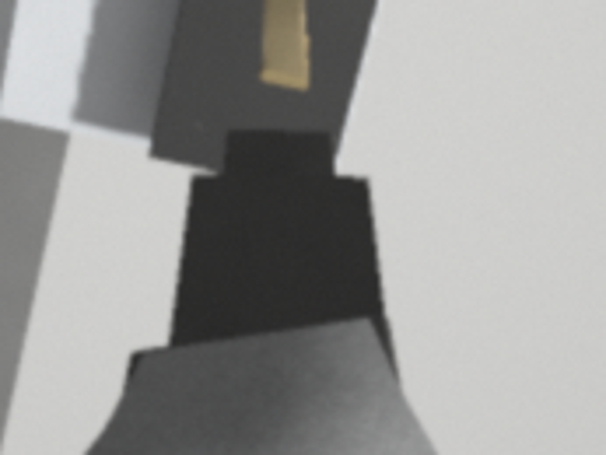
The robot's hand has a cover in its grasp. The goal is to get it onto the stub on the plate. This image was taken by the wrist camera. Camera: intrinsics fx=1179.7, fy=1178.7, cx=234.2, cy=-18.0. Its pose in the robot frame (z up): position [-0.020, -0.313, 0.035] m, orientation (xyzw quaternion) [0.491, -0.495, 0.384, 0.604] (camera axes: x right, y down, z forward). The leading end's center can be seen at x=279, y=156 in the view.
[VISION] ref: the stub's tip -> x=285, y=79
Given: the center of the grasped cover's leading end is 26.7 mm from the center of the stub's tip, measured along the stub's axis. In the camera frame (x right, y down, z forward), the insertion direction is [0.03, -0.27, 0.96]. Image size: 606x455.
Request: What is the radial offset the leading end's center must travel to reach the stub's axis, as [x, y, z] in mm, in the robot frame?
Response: [-0.8, 0.0, 1.0]

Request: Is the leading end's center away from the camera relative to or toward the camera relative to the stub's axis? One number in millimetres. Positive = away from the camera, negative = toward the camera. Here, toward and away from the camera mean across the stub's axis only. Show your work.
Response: Leading end at x=279, y=156, stub at x=285, y=79
Gap along the axis ≈ 26.7 mm
Pushed straight on, it lands at x=279, y=72
Its miss has a component of 6.9 px toward the camera
Scale that way ≈ 7.07 px/mm
Offset = 6.9 / 7.07 = 1.0 mm
=> -1.0

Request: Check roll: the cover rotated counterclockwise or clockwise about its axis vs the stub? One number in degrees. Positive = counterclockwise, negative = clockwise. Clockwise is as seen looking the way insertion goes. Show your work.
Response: Across its leading end, its midline runs from x=227, y=155 to x=332, y=156
Matched to the stub, that would run from x=228, y=145 to x=331, y=166
So it's rolled about 12° counterclockwise
=> +12

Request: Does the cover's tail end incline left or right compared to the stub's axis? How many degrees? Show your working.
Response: Leading end at x=279, y=156
20 mm back along its center line: x=279, y=265
If it were straight, that would be at x=280, y=243
The difference has a component of 1.8 px left
At about 10.53 px/mm, that's 1.8 / 10.53 = 0.2 mm
Its tail end leans asin(0.2 / 20) = 1° that way, so its leading end points right
=> Left, 1°

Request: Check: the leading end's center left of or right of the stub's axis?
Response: Left

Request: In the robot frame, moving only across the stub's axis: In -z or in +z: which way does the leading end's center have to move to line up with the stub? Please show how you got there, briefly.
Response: Move right ≈ 0.8 mm, along [0.24, 0.01, 0.97]
Move away from the camera ≈ 1.0 mm, along [-0.97, -0.05, 0.24]
z: 0.8 × 0.97 + 1.0 × 0.24 = 1.0 mm
=> +z

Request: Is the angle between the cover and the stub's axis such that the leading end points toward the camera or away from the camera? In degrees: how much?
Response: Toward, 7°

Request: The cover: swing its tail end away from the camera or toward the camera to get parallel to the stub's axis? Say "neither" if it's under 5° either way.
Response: Toward

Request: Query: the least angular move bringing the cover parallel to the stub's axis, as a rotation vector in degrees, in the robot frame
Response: [-1, 0, -7]
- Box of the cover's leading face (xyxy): [226, 128, 333, 183]
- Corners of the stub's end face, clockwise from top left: x=263, y=68, x=309, y=78, x=307, y=90, x=260, y=80
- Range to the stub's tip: 15.8 cm
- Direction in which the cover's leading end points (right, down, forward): [0.04, -0.39, 0.92]
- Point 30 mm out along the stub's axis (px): x=287, y=176
